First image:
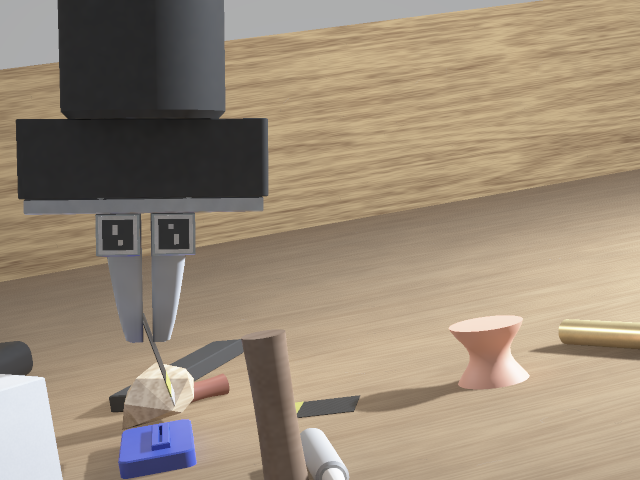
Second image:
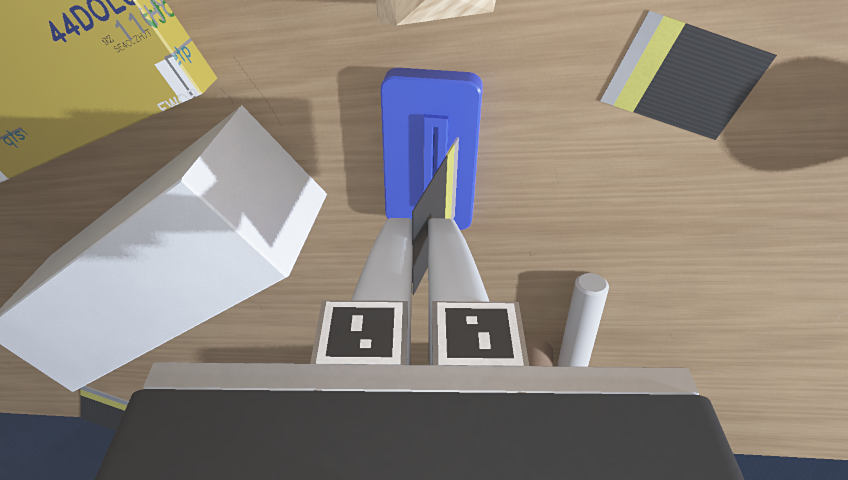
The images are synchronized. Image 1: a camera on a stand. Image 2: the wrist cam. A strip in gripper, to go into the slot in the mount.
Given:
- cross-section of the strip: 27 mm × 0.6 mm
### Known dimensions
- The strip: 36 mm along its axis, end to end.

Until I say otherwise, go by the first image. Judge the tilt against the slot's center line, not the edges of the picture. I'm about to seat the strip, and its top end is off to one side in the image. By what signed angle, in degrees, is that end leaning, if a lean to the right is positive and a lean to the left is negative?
-11°

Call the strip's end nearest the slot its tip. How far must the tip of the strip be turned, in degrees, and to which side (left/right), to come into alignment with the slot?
11 degrees, left

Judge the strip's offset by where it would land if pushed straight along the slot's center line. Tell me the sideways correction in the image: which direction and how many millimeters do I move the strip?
Left, 7.8 mm

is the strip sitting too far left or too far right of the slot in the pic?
too far right

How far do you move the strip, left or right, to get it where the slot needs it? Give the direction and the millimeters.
7.8 mm left

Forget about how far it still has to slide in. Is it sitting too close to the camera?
No
